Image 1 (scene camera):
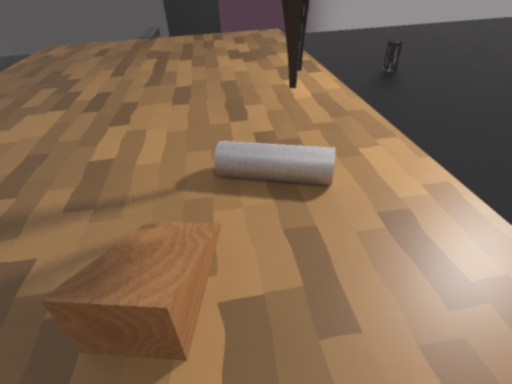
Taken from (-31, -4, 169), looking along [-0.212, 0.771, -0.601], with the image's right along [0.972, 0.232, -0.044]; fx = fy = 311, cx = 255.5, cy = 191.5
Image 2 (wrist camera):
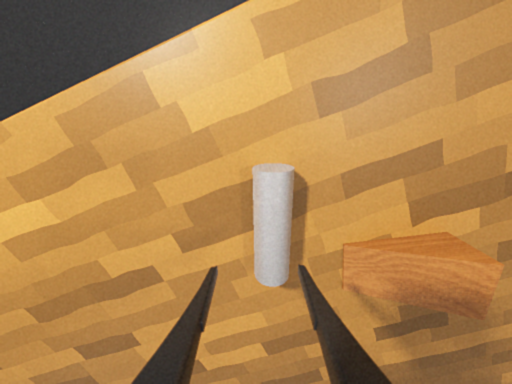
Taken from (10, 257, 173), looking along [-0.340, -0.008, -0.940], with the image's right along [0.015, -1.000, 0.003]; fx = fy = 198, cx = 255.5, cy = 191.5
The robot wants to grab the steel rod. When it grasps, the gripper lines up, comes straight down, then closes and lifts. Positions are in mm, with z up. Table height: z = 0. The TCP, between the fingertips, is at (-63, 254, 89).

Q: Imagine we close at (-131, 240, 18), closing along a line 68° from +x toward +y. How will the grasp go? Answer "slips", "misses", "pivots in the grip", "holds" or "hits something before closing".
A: slips
